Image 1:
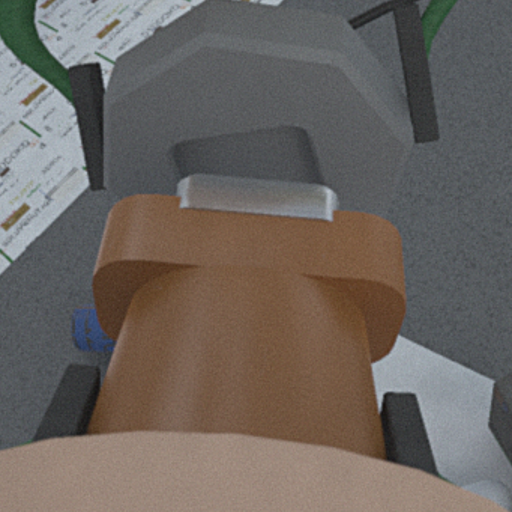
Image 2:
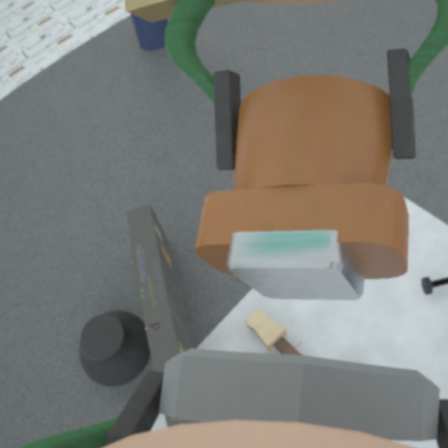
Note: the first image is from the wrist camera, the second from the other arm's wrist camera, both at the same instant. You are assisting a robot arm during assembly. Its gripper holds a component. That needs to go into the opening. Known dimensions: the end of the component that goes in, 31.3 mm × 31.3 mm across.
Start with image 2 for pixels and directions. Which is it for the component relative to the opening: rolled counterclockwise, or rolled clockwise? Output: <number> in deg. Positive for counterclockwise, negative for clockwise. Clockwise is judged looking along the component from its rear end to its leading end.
-18
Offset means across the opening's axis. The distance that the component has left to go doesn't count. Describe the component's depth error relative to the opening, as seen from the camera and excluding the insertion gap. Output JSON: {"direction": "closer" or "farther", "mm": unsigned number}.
{"direction": "closer", "mm": 9.7}
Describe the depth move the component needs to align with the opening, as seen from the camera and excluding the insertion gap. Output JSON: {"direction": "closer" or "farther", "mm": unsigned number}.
{"direction": "farther", "mm": 9.7}
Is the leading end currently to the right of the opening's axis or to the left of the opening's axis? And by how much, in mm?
4.9 mm left
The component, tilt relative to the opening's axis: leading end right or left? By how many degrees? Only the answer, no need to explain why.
0 degrees
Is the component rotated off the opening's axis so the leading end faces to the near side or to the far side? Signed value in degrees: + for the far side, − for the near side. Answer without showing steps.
0
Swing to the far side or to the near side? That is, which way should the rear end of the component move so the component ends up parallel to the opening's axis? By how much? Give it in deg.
0 degrees
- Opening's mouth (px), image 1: (252, 186)
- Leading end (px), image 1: (254, 230)
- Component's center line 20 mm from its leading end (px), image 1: (248, 309)
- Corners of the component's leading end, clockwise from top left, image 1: (182, 172), (336, 185), (318, 280), (183, 268)
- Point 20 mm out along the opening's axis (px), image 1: (246, 251)
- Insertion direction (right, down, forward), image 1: [0.05, -0.67, 0.75]
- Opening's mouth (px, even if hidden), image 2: (306, 374)
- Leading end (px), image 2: (297, 285)
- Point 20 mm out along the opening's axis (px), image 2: (313, 305)
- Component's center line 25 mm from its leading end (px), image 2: (306, 202)
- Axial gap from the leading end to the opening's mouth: 22.9 mm
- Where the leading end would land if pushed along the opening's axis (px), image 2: (289, 369)
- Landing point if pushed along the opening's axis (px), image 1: (261, 153)
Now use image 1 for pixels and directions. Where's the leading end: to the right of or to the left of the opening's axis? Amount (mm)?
1.4 mm right
